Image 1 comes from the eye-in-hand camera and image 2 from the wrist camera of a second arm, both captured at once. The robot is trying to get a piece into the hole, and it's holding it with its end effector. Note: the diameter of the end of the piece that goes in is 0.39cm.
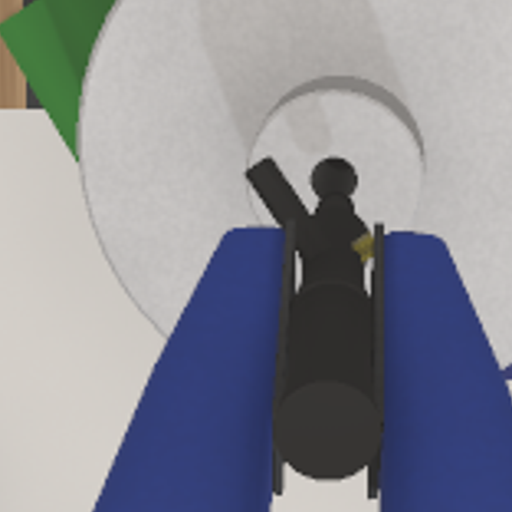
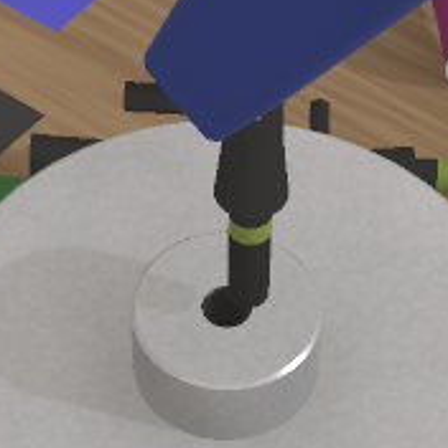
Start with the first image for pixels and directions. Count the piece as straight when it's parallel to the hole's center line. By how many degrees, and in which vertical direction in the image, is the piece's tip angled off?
3° down

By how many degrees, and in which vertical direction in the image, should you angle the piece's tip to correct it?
3° up

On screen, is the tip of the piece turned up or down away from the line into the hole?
down

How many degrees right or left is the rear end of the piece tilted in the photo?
3° right.

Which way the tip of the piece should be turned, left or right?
It should be turned to the right.

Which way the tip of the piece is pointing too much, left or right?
It points too much to the left.

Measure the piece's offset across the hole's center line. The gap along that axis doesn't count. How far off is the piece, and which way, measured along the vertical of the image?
2.2 mm toward the bottom

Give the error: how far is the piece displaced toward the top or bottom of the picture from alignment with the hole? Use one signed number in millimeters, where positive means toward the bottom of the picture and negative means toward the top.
+2.2 mm

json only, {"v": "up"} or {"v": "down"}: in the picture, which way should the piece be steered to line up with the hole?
{"v": "up"}
